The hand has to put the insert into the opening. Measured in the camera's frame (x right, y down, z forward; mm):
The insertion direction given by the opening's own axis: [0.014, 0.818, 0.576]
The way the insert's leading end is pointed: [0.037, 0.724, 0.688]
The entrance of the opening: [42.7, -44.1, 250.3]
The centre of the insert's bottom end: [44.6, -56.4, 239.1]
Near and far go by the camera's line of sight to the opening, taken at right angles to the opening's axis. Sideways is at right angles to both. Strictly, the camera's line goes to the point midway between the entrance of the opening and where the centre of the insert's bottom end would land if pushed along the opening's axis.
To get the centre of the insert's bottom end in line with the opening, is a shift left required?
Yes
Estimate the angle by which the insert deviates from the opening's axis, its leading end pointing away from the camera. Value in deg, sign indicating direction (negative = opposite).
8
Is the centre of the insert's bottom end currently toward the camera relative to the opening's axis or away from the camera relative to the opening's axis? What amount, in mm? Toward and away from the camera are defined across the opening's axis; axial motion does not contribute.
2 mm toward
